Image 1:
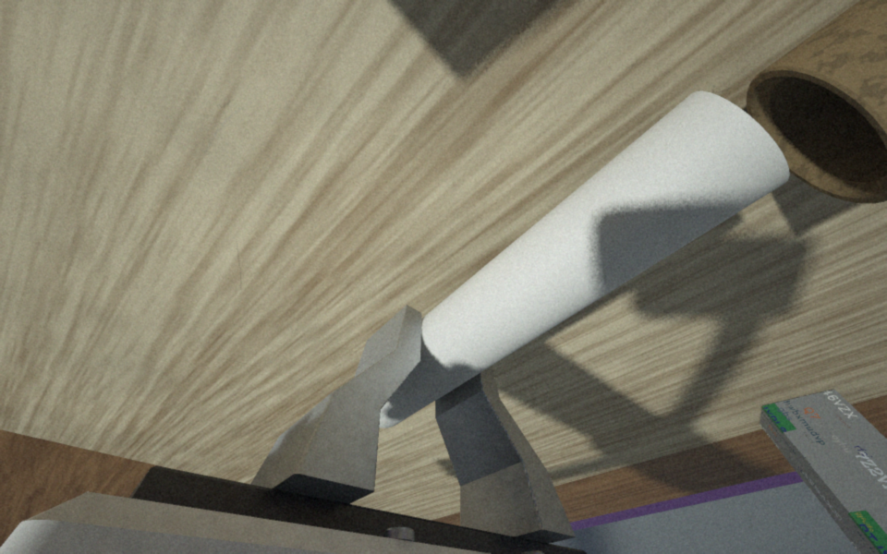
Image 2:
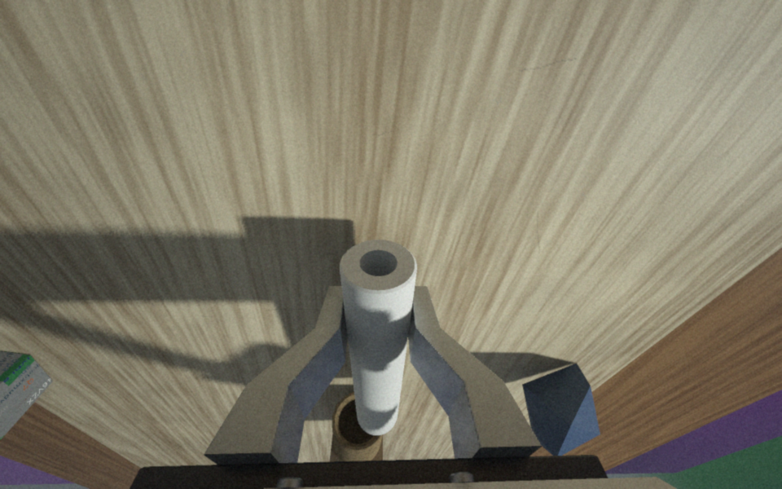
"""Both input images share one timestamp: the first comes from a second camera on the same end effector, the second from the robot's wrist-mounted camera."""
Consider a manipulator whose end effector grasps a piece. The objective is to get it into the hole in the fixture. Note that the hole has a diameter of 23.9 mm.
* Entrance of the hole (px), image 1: [810, 139]
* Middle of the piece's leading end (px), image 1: [733, 138]
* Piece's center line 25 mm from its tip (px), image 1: [612, 227]
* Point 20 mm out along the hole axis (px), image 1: [696, 207]
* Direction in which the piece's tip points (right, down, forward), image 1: [0.66, -0.59, -0.47]
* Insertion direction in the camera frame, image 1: [0.71, -0.54, -0.45]
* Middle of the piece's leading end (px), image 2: [377, 411]
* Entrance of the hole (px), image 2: [358, 418]
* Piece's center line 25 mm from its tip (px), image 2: [377, 392]
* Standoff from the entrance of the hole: 10 mm
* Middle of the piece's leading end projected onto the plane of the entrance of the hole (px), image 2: [376, 418]
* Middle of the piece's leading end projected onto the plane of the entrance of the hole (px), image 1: [799, 95]
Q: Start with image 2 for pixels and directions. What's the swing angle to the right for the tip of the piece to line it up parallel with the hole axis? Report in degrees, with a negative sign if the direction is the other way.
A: -4
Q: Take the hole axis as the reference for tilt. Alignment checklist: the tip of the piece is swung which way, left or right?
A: right
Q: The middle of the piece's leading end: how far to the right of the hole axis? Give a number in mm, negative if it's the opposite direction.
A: 10
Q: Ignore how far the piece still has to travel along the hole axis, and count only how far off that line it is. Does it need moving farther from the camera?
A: No.
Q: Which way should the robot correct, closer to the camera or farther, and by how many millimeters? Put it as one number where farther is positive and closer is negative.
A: -1 mm
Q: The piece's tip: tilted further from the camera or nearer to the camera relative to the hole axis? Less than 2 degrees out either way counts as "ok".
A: ok
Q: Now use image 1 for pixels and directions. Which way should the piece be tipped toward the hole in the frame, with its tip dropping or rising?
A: dropping
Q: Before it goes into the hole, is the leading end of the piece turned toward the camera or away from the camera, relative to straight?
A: toward
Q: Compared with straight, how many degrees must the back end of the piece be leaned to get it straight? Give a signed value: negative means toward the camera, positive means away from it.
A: -2°
